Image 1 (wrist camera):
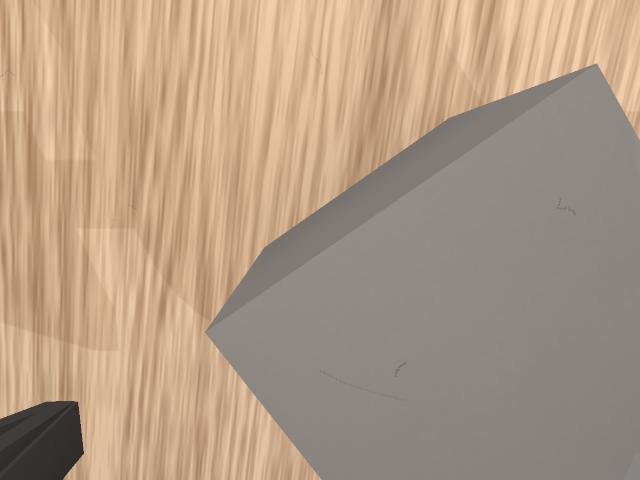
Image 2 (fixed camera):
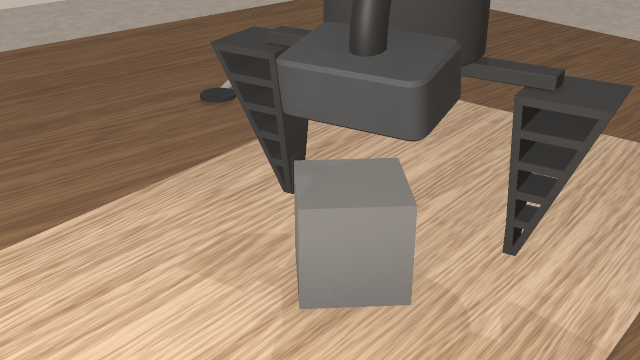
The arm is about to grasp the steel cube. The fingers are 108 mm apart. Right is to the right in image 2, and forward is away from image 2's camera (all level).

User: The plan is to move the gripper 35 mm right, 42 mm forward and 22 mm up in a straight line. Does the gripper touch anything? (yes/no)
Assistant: no
